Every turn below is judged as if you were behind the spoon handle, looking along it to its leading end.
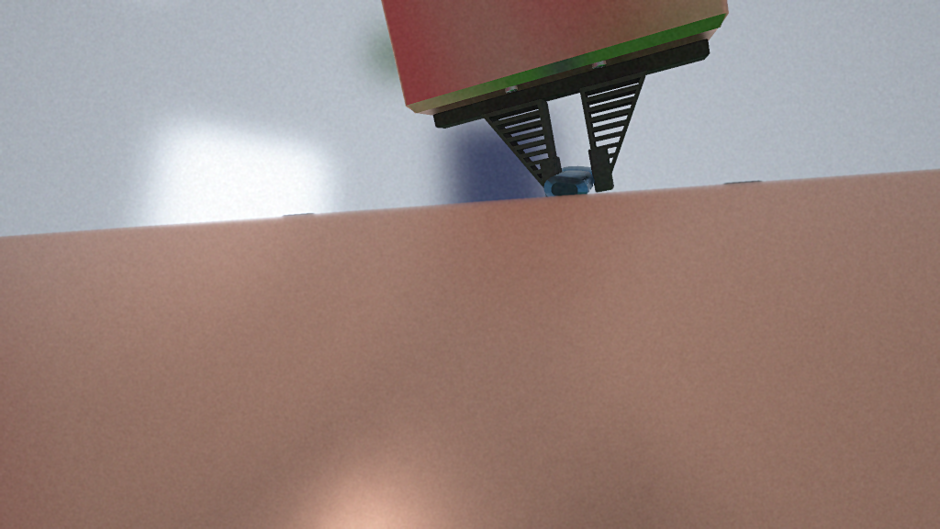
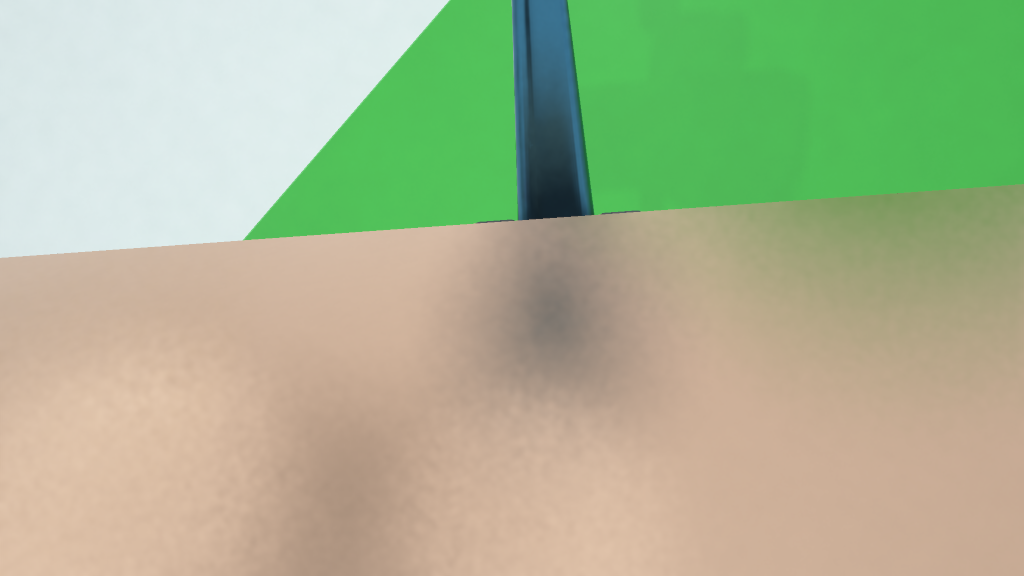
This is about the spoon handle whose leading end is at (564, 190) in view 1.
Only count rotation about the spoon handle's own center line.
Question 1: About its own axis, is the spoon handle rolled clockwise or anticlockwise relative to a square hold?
anticlockwise
